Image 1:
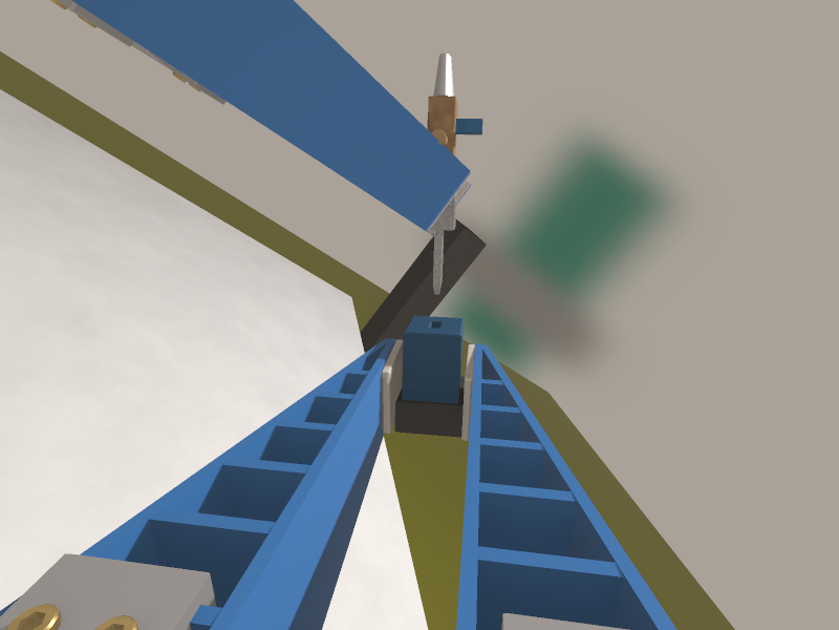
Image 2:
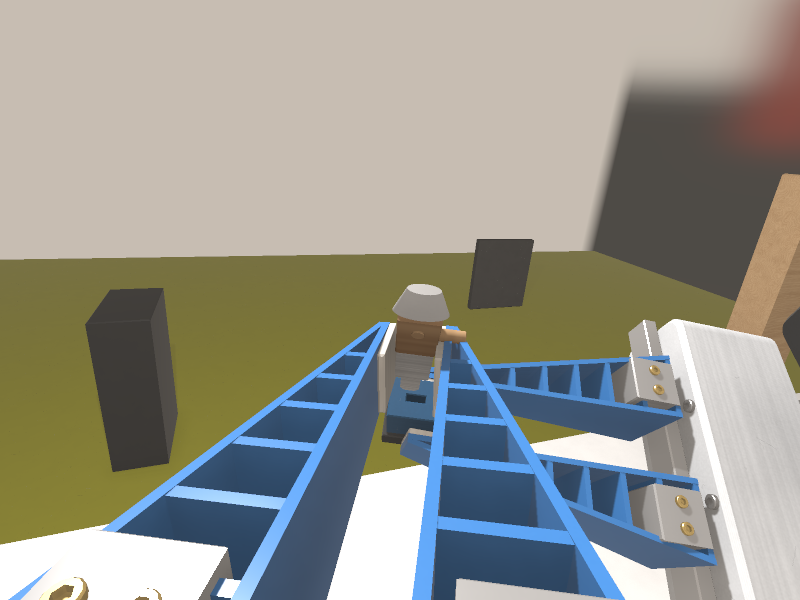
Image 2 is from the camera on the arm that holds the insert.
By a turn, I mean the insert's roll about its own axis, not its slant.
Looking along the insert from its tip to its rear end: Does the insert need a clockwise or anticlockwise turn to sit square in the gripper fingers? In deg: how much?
0°
